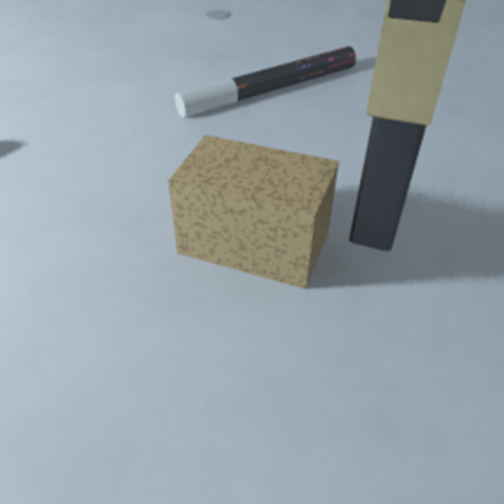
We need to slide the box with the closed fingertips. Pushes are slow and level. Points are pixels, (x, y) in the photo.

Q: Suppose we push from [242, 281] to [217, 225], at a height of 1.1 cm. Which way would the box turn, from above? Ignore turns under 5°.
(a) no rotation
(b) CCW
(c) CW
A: c
